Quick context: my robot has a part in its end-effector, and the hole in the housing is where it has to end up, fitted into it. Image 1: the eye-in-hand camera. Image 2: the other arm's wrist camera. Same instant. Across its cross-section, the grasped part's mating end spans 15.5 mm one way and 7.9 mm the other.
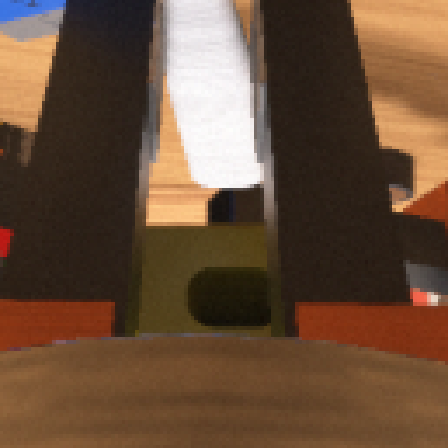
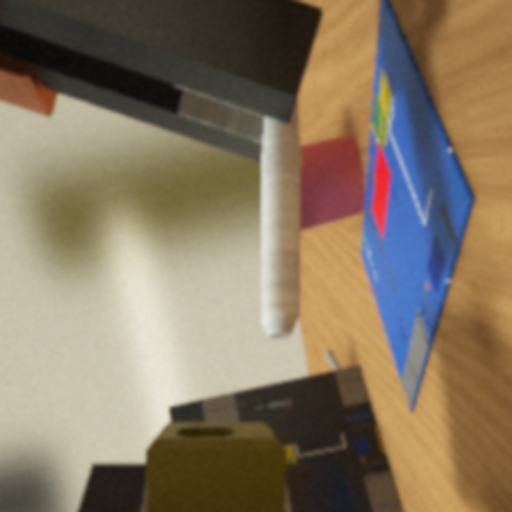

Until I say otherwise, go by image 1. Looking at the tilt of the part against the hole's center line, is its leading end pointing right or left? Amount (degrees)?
6° right

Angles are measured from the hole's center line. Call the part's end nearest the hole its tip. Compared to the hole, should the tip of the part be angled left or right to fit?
Left.

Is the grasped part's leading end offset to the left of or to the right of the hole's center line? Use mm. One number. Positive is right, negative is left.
-2.5

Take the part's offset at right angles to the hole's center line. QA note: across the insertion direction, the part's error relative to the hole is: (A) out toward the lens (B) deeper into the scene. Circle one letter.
B

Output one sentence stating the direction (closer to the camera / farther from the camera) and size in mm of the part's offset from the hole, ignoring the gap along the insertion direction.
The part is 16.6 mm farther from the camera.
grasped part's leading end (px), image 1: (230, 176)
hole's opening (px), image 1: (234, 296)
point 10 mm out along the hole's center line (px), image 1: (236, 279)
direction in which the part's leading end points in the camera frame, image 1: [0.10, 0.58, 0.81]
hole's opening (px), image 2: (205, 431)
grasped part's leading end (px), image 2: (280, 335)
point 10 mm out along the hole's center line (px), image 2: (205, 388)
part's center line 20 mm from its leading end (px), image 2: (280, 244)
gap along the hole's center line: 21.7 mm
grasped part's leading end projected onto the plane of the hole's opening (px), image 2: (278, 431)
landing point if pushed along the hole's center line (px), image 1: (228, 221)

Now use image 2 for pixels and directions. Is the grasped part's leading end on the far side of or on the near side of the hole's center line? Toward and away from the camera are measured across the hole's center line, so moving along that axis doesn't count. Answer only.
far side

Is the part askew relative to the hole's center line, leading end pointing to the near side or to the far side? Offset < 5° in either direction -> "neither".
near side

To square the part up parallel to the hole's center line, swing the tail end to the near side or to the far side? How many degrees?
6° to the near side
